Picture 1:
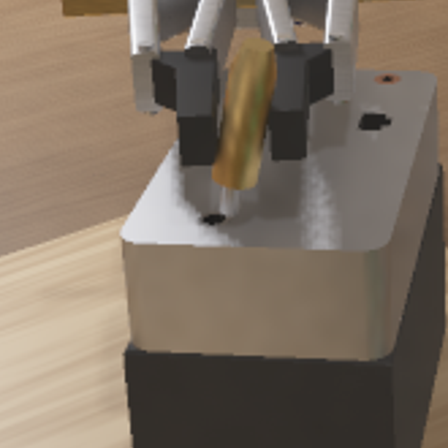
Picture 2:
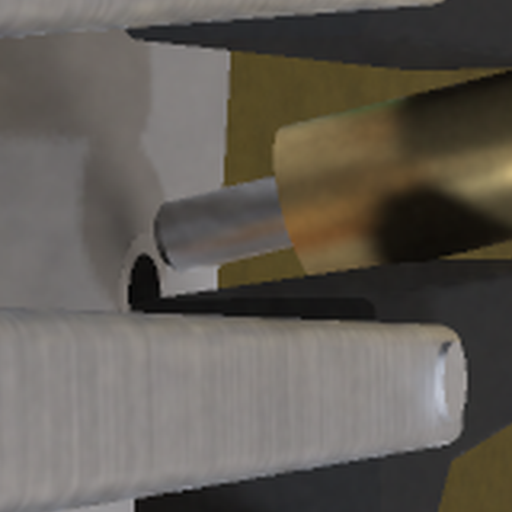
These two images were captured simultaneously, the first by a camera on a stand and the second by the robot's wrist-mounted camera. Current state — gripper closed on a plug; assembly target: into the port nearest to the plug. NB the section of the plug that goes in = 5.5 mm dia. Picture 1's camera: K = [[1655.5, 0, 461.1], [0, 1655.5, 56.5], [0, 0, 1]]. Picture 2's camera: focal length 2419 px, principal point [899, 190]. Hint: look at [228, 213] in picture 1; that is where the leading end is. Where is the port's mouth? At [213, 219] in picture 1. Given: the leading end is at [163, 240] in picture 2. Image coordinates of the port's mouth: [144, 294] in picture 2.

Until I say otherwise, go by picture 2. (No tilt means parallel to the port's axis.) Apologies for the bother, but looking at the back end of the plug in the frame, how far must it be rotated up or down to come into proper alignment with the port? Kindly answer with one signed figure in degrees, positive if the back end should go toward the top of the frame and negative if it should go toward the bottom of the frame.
-12.7°

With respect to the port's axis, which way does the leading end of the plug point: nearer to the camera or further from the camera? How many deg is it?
Nearer, 2.6°

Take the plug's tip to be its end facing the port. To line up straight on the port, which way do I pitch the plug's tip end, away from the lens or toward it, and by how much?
Away from the lens, 2.6°

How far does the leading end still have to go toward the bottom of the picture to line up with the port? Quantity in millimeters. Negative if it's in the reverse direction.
4

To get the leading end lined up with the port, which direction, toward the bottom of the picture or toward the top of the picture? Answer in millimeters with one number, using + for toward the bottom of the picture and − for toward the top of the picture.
4
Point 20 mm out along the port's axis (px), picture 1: [208, 152]
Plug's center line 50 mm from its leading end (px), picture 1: [257, 46]
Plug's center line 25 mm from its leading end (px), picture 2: [485, 162]
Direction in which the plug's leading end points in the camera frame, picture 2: [-0.97, 0.23, 0.04]
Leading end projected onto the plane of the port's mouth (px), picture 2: [142, 240]
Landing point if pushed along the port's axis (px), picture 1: [228, 218]

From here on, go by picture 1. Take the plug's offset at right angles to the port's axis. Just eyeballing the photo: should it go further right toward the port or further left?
It should go further left.

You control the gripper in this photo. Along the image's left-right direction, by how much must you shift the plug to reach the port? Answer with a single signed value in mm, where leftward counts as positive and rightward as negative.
+4 mm
